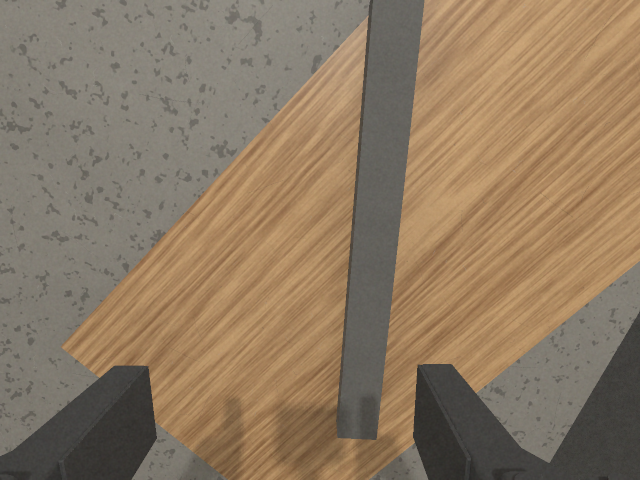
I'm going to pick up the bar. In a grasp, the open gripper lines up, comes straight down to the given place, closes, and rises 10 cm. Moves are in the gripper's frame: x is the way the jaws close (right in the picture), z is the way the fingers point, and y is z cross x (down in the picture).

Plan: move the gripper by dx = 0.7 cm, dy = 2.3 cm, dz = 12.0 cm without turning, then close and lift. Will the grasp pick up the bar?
No

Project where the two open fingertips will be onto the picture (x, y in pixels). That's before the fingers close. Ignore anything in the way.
(259, 308) and (370, 308)

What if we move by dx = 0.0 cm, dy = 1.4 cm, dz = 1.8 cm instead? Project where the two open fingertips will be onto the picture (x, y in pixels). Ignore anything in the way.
(183, 400) and (397, 399)

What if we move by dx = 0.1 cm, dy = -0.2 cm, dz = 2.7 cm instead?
(193, 345) and (395, 344)
